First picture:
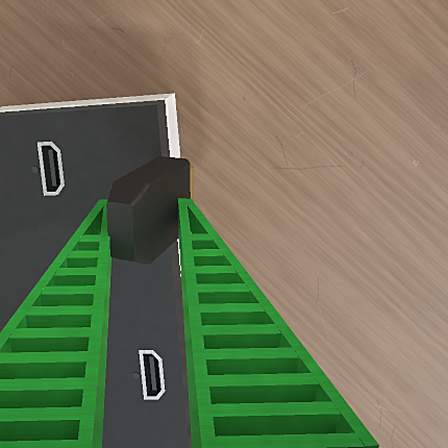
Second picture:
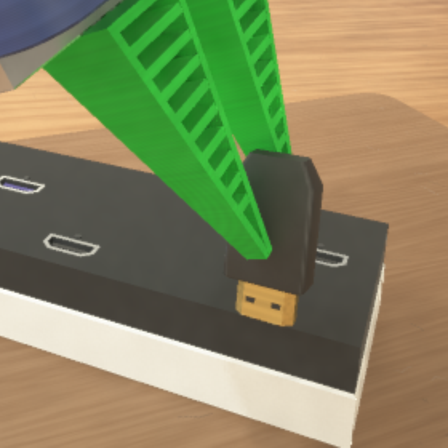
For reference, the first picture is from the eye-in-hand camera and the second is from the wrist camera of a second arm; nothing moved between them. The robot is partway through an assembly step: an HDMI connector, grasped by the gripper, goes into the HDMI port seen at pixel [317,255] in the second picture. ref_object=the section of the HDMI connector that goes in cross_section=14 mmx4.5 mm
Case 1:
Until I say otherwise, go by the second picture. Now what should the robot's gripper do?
Tilt the HDMI connector's tail end 14.8° toward the viewer, pivoting on its tip. Roll it 5.0° anticlockwise, as seen from its tail end. Shift the HDMI connector 11.9 mm to the right and 40.3 mm away from the viewer. Then push it straight in.
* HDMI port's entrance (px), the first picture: (51, 168)
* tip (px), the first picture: (187, 183)
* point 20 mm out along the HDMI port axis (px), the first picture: (25, 184)
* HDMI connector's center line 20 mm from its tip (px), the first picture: (156, 205)
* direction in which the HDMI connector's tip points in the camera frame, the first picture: [0.41, -0.20, 0.89]
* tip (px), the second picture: (264, 317)
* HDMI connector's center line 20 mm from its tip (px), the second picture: (272, 234)
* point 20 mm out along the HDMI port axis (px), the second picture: (323, 193)
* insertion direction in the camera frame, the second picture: [-0.01, 0.94, 0.33]
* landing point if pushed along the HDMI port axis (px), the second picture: (262, 342)
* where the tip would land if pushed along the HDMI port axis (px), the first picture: (190, 177)
